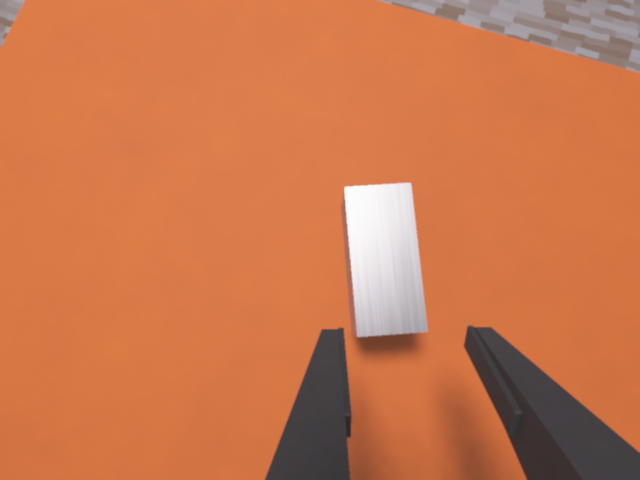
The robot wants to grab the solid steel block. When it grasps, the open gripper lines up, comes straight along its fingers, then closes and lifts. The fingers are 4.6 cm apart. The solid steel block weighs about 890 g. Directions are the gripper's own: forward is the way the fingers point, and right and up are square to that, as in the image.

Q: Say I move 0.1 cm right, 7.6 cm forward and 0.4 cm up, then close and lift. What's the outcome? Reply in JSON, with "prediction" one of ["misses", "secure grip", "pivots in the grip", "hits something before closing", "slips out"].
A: {"prediction": "secure grip"}

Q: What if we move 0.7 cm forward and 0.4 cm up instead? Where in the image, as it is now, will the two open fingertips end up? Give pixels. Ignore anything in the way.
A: (342, 317) and (460, 316)

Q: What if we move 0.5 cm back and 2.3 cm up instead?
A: (345, 294) and (479, 292)

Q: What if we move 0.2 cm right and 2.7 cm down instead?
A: (348, 389) and (461, 388)
